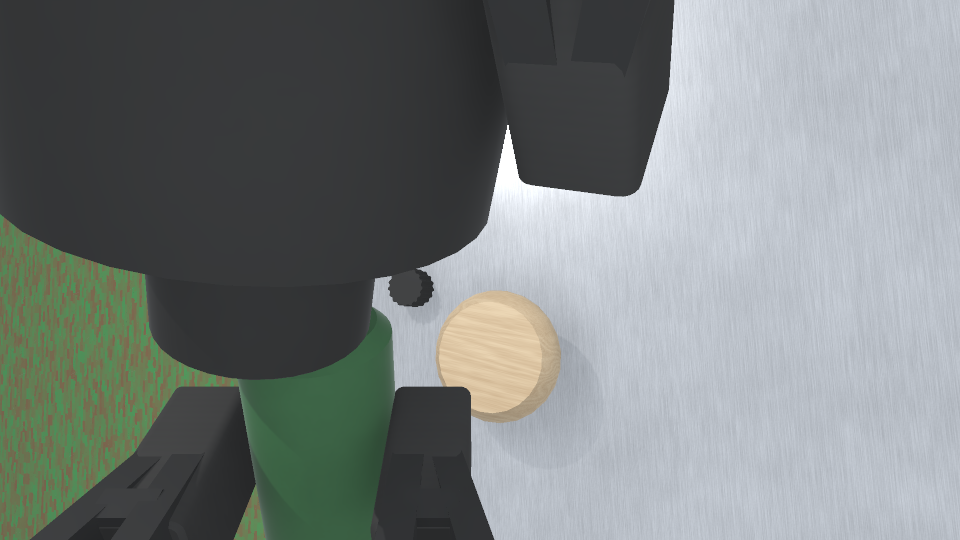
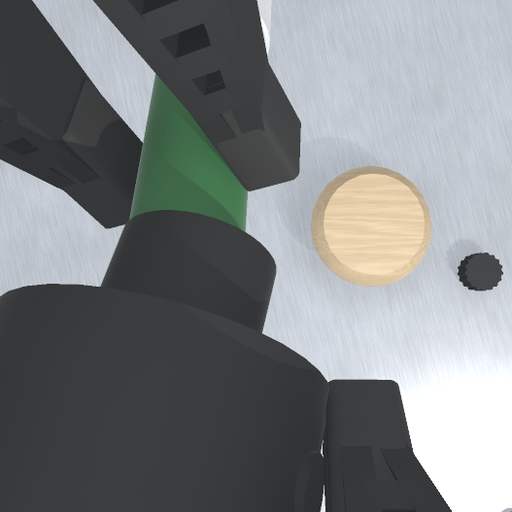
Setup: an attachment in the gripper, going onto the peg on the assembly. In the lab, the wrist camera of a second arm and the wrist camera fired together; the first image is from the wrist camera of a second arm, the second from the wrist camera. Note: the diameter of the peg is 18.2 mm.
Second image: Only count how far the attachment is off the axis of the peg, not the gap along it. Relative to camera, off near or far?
Near
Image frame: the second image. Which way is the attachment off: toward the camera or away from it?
Toward the camera, 4.5 mm.
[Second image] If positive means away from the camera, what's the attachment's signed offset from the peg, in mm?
-4.5 mm
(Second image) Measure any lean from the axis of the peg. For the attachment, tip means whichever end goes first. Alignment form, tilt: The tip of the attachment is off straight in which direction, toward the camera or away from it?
The tip is off straight by 2.3° toward the camera.
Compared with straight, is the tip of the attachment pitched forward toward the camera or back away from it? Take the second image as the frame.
The tip is pitched forward toward the camera.
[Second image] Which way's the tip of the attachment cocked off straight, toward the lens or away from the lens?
Toward
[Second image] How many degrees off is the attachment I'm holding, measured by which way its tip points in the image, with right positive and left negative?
10.2°
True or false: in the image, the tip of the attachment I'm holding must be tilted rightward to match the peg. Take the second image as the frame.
False
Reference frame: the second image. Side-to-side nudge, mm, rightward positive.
-2.3 mm
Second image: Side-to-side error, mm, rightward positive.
2.3 mm
